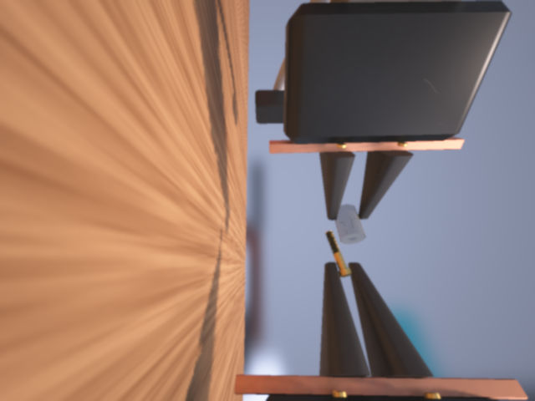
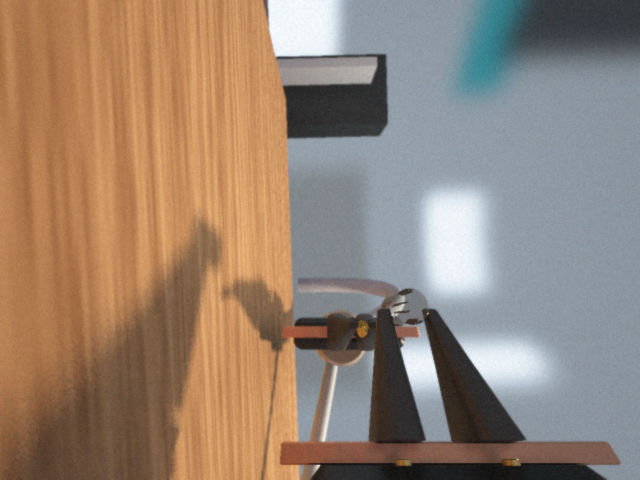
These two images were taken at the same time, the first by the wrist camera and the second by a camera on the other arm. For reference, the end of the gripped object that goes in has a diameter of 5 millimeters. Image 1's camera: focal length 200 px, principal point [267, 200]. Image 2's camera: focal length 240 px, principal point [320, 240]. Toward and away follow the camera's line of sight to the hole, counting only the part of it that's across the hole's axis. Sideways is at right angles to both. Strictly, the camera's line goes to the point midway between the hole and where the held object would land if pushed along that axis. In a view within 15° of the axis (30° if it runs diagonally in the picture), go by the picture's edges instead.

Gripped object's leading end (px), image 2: [362, 332]
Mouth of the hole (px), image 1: [352, 239]
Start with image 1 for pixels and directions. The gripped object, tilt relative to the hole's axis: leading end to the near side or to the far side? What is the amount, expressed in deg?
Near side, 9°
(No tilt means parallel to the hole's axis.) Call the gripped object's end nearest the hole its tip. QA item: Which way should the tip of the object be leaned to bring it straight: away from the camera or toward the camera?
The tip should be leaned 9° away from the camera.
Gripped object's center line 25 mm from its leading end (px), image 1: [344, 271]
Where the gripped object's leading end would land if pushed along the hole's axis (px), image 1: [328, 231]
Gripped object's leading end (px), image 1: [328, 231]
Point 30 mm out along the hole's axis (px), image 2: [383, 311]
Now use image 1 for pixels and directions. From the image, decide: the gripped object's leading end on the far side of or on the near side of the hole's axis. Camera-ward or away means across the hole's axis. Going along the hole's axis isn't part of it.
Near side
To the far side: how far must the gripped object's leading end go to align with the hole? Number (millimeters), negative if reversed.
19.5
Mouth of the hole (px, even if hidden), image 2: [396, 308]
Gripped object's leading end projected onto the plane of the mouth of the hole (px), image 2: [362, 332]
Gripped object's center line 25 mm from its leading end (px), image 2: [362, 327]
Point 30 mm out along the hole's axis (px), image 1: [367, 284]
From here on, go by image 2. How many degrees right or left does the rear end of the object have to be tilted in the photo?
10° left.
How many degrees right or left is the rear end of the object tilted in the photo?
10° right.
